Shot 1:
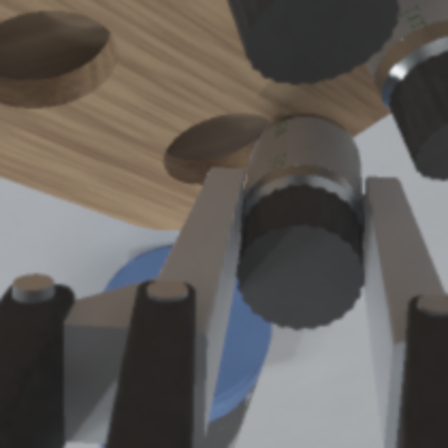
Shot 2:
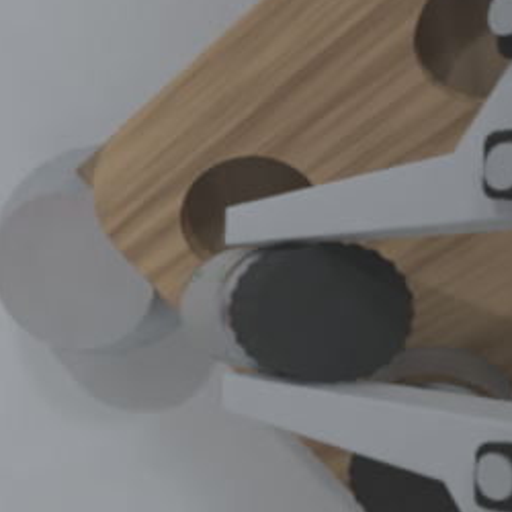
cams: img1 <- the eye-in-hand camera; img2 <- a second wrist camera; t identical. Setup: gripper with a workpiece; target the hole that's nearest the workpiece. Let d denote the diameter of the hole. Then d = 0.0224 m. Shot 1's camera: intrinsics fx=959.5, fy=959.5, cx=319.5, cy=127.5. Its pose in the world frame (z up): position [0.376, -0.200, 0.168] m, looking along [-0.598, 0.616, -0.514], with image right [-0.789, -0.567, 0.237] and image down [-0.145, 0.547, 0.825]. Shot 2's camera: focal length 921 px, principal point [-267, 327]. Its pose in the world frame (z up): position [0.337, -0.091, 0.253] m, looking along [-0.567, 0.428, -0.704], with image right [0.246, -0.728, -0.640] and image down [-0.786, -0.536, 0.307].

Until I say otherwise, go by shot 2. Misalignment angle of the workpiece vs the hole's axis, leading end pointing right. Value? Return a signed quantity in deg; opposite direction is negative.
-22

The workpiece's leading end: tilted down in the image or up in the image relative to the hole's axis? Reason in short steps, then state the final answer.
Leading end at [239, 306]
30 mm back along its center line: [308, 311]
If it were straight, that would be at [200, 374]
The difference has a component of 74.0 px up in the image
At about 6.09 px/mm, that's 74.0 / 6.09 = 12.2 mm
Its back end leans asin(12.2 / 30) = 24° that way, so its leading end points down in the image
Answer: down

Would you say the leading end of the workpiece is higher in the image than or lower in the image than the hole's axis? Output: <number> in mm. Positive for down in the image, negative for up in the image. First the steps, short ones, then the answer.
Leading end at [239, 306], hole at [248, 218]
Gap along the axis ≈ 4.7 mm
Pushed straight in, it lands at [244, 297]
Its miss has a component of 78.4 px down in the image
Scale that way ≈ 5.34 px/mm
Offset = 78.4 / 5.34 = 14.7 mm
Answer: 14.7
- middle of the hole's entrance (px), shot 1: [222, 150]
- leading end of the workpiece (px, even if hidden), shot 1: [305, 157]
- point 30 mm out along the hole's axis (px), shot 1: [265, 291]
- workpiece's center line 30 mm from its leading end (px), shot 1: [301, 247]
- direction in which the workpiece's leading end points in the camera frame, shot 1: [0.01, -0.45, 0.89]
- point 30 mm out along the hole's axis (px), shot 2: [210, 273]
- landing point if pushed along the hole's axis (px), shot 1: [298, 137]
